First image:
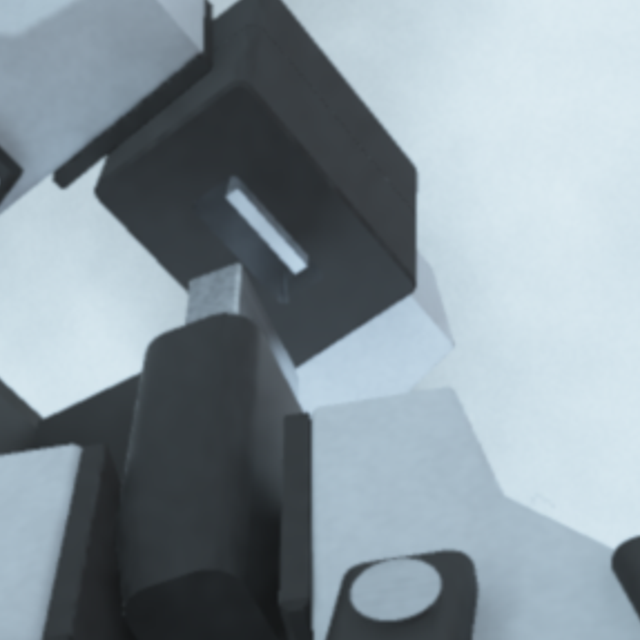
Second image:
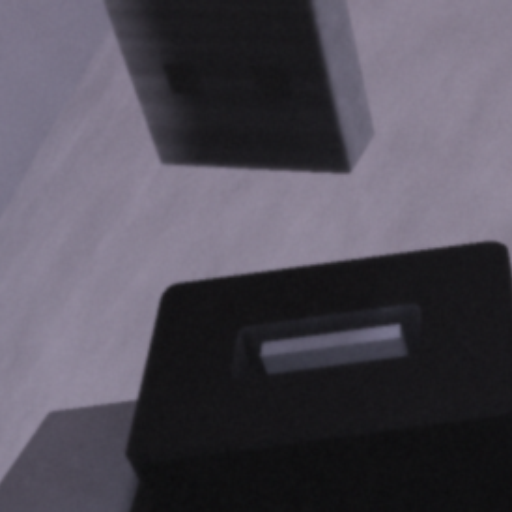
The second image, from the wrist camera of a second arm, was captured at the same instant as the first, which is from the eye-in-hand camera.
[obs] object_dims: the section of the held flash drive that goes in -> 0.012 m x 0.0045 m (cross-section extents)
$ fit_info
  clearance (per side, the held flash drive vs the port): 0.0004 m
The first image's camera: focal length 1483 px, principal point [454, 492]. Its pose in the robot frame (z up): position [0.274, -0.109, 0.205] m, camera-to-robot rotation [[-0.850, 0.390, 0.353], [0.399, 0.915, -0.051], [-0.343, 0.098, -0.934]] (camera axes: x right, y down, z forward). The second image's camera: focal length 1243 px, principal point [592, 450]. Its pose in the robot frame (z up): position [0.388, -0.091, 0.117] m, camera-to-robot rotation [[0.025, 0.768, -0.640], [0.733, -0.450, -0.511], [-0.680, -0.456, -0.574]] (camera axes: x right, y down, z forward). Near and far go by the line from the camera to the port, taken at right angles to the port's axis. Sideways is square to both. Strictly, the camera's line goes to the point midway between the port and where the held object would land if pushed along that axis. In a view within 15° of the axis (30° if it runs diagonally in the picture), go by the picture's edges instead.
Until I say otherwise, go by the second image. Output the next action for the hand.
Tilt the held flash drive's back end 2° left and 2° to the near side, pivoting on its tip. Turn it 16° counterclockwise, as seen from its back end. Then slide it straight in.
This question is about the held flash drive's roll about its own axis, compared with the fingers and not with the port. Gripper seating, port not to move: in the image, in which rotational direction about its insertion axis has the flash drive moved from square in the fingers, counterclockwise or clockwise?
Counterclockwise
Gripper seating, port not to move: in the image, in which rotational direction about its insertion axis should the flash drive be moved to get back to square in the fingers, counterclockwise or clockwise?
Clockwise
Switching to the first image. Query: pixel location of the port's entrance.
[258, 241]
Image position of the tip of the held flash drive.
[246, 330]
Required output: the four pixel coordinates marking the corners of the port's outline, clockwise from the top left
[189, 205], [234, 173], [325, 276], [282, 305]
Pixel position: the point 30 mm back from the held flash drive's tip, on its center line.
[230, 565]
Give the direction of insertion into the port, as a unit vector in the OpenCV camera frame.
[-0.02, -0.61, 0.79]
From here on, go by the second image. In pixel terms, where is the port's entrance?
[327, 340]
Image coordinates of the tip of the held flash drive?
[268, 151]
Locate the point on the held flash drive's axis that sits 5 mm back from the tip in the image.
[246, 72]
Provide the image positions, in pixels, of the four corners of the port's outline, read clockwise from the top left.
[238, 327], [420, 302], [419, 353], [230, 379]
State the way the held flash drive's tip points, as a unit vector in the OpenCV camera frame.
[0.07, 0.72, 0.69]
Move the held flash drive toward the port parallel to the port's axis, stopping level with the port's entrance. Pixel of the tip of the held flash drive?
[331, 338]
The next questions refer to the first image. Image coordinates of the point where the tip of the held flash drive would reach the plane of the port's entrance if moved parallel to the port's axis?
[261, 243]
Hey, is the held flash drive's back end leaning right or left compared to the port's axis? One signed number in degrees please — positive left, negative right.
-3
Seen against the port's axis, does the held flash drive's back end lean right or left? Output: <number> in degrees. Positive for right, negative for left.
3
